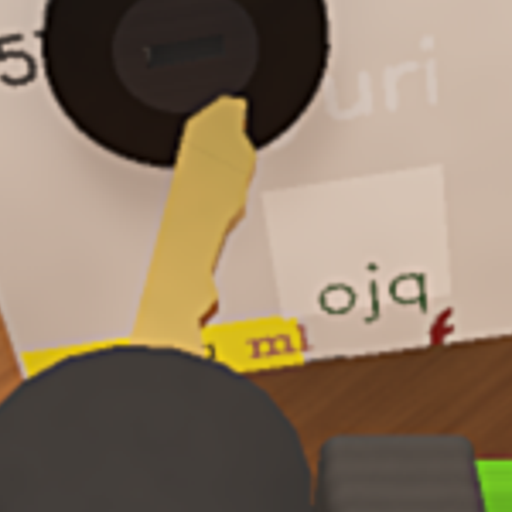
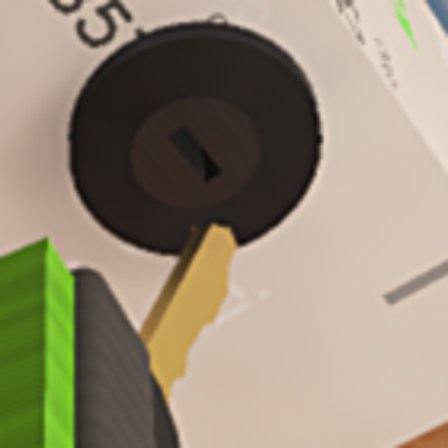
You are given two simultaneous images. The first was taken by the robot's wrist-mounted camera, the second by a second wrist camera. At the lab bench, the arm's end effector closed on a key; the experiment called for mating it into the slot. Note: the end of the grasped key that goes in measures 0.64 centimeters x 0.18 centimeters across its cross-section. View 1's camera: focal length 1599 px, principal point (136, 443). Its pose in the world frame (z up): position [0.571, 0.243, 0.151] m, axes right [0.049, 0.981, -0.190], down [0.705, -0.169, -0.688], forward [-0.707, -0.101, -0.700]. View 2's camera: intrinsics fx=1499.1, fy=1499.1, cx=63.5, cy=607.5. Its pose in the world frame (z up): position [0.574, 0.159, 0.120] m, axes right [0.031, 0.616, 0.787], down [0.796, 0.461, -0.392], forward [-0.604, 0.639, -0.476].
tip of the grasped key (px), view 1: (234, 106)
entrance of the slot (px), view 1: (185, 51)
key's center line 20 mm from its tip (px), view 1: (183, 309)
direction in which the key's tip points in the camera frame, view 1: [0.22, -0.86, 0.47]
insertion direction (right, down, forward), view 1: [0.00, -0.71, 0.70]
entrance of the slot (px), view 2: (194, 154)
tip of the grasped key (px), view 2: (224, 240)
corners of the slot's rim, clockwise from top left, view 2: (166, 136), (184, 124), (222, 172), (205, 183)
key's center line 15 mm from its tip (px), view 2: (178, 329)
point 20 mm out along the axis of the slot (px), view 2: (207, 285)
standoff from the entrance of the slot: 9.6 mm
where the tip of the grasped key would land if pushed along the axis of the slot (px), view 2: (217, 179)
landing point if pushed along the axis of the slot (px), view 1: (229, 42)

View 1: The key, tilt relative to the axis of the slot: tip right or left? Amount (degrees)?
13.7° right

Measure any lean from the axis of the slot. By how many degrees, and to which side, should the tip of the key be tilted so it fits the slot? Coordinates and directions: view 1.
13.7° to the left

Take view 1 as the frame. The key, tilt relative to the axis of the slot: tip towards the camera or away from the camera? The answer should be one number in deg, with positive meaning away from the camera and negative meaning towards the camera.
-14.9

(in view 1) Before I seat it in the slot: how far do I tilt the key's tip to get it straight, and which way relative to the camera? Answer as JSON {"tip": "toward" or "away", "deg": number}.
{"tip": "away", "deg": 14.9}

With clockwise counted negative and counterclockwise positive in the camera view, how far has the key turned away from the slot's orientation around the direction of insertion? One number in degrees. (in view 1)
-11.0°

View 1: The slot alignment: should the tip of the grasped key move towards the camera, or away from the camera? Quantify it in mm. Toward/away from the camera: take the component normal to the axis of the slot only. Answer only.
0.6 mm away
